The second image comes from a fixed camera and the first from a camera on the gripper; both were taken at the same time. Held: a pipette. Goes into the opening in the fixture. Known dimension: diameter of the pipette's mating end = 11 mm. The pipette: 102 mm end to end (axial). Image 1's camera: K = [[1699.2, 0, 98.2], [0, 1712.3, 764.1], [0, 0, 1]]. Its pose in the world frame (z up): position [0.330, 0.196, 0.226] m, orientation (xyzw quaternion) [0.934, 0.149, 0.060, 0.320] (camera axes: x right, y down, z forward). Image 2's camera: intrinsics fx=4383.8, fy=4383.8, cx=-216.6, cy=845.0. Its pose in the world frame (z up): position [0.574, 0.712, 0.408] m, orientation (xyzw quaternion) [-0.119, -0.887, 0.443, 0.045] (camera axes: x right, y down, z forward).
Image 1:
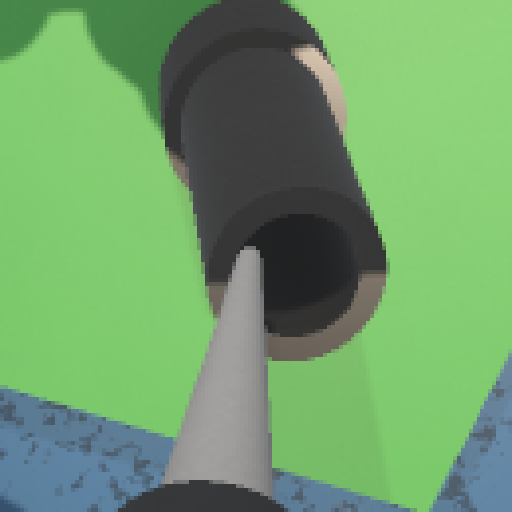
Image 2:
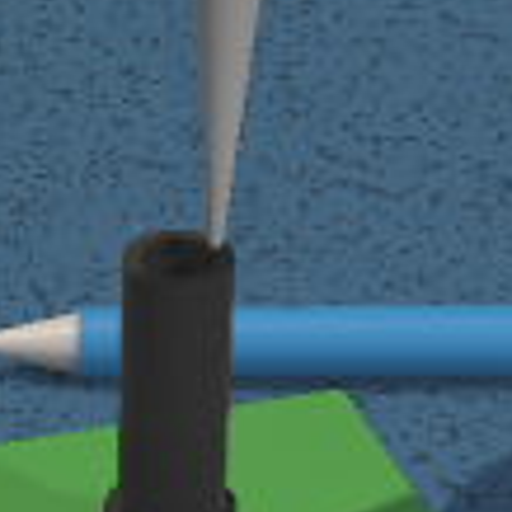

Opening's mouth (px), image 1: [296, 277]
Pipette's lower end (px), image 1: [249, 258]
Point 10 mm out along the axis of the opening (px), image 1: [308, 319]
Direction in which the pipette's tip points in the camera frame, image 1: [0.13, -0.73, 0.67]
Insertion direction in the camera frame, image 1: [-0.02, -0.62, 0.79]
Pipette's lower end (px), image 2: [214, 244]
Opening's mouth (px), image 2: [178, 257]
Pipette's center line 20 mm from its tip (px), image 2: [221, 119]
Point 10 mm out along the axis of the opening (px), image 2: [180, 200]
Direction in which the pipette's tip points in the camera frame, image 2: [-0.01, 0.91, 0.42]
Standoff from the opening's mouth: 1.9 mm
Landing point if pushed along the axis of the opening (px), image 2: [214, 255]
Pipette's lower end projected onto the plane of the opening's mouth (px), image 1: [247, 250]
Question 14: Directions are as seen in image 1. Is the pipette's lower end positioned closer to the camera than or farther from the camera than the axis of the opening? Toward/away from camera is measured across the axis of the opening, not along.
Closer
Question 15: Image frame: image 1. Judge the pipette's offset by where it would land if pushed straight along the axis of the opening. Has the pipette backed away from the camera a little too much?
No
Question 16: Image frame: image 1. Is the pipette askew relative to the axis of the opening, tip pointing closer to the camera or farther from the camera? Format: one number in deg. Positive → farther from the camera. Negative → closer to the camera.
-7
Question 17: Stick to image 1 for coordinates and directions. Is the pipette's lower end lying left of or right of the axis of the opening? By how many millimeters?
3.9 mm left
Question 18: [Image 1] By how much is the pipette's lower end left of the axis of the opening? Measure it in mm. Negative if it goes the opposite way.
3.9
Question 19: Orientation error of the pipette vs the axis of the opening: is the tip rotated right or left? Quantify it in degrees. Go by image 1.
11° right
